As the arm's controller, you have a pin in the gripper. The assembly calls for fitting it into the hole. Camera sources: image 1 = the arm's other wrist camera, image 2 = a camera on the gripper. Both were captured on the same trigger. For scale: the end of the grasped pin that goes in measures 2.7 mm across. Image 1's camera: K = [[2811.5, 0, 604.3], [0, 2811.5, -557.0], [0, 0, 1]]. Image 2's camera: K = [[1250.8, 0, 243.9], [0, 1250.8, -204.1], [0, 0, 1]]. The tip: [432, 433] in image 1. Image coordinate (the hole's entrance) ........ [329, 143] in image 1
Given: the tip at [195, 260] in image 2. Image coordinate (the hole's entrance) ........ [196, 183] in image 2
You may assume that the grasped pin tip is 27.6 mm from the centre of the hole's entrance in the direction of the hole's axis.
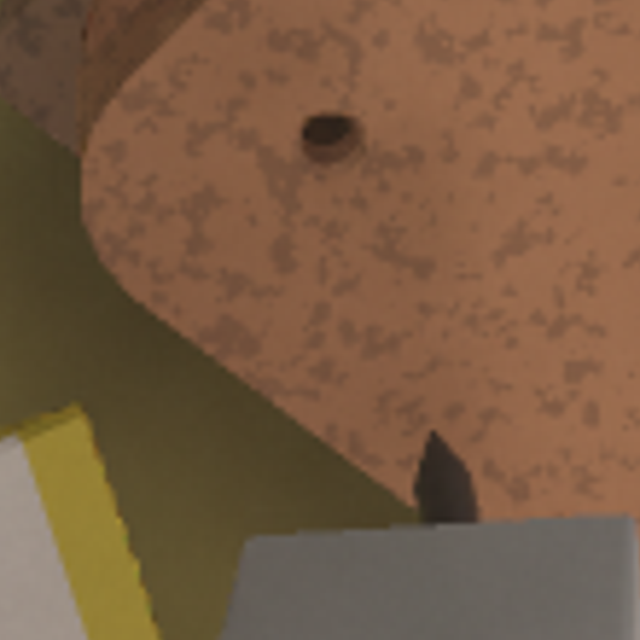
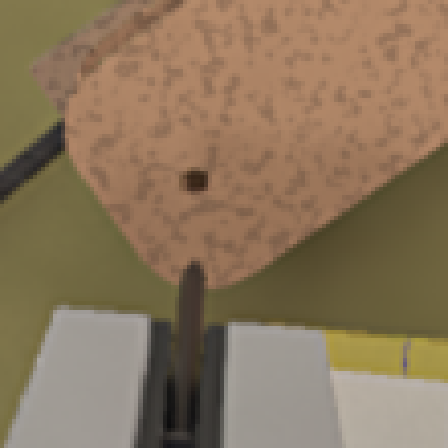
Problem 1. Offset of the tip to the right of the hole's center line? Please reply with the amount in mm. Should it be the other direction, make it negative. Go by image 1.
2.6

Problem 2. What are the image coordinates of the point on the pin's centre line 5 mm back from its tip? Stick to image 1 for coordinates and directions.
[445, 497]

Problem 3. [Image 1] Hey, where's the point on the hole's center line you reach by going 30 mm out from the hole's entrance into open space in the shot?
[384, 481]

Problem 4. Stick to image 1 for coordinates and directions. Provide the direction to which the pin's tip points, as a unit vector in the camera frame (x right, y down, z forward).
[-0.17, -0.24, 0.96]

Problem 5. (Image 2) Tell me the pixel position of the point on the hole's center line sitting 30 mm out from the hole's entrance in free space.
[196, 295]

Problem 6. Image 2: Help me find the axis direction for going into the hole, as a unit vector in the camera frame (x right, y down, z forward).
[-0.04, -0.08, 1.00]

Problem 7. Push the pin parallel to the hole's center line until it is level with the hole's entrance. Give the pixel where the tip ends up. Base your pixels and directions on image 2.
[195, 163]

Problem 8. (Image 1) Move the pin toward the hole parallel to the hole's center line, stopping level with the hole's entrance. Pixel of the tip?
[374, 130]
